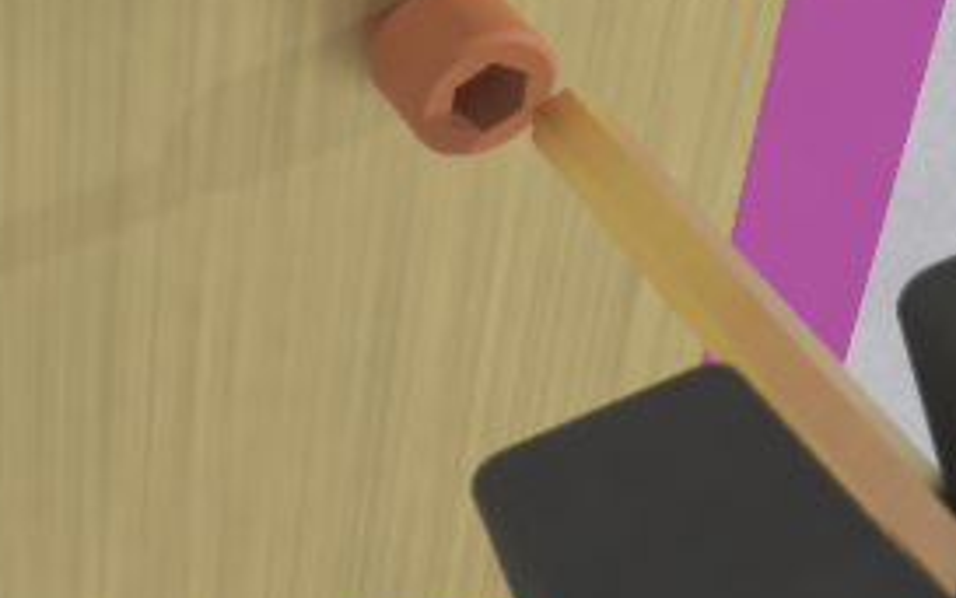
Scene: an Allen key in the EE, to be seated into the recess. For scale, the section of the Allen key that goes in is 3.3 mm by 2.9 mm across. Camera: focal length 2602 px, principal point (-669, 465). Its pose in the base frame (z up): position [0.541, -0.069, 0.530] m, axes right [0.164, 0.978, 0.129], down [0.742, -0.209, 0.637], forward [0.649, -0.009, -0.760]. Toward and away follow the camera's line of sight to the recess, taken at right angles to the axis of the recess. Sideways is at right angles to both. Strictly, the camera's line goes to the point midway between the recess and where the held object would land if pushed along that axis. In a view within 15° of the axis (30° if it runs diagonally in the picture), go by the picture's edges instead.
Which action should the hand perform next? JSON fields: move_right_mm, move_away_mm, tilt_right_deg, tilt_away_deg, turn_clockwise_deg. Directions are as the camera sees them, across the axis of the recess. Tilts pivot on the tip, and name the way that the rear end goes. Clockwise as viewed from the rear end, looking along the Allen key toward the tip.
{"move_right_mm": -1.8, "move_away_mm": -2.1, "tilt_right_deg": 1, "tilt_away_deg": 11, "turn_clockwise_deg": 1}

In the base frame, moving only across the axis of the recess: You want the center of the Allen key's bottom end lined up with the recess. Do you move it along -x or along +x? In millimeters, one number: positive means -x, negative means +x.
0.6

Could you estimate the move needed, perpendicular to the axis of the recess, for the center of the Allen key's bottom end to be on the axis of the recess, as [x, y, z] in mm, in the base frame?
[-0.6, -2.7, 0.0]

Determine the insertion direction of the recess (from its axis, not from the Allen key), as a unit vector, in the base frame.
[0.00, 0.00, -1.00]
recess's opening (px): (488, 98)
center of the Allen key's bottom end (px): (562, 117)
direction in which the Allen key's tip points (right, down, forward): [0.02, -0.54, 0.84]
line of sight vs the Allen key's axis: 34 degrees
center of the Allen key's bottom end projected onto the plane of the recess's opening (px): (544, 97)
